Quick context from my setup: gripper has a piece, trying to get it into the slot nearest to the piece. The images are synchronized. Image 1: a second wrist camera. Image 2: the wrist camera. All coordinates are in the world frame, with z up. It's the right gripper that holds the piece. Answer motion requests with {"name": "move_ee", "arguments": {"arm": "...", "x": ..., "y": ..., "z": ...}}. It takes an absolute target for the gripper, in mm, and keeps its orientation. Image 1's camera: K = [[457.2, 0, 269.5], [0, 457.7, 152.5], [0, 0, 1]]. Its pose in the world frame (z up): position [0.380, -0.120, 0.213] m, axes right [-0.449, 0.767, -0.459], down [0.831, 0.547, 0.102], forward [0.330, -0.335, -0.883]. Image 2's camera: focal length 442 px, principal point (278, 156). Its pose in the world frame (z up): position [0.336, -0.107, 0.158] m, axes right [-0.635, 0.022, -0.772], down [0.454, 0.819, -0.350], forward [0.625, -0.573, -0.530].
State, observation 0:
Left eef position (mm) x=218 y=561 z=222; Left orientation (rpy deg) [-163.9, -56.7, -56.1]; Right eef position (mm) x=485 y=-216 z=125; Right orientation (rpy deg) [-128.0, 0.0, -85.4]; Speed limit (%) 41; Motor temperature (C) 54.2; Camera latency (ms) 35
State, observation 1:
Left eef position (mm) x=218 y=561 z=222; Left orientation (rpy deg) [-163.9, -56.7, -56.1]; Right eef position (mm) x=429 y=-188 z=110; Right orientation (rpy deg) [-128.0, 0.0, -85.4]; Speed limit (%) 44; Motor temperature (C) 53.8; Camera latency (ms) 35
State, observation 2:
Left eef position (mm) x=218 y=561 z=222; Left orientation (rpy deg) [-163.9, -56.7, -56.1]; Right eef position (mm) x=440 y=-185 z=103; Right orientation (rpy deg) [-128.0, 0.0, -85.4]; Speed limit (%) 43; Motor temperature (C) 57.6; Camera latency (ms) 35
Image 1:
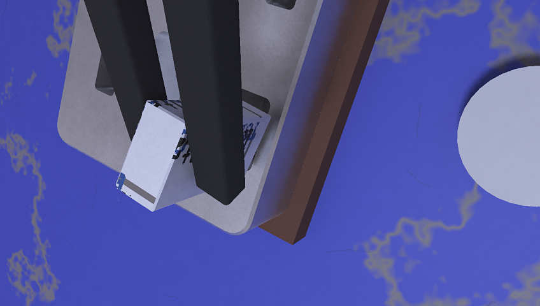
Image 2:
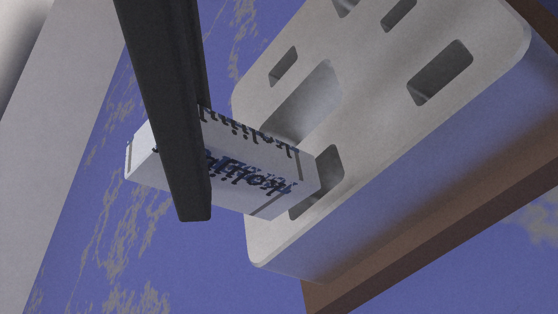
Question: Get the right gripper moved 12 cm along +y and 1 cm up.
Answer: {"name": "move_ee", "arguments": {"arm": "right", "x": 440, "y": -65, "z": 113}}
